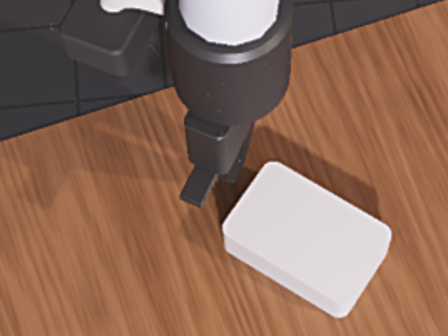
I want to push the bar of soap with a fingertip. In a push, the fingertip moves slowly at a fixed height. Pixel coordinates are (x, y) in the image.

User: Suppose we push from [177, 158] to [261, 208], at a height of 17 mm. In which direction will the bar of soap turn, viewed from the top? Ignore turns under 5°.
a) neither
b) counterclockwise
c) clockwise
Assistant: a
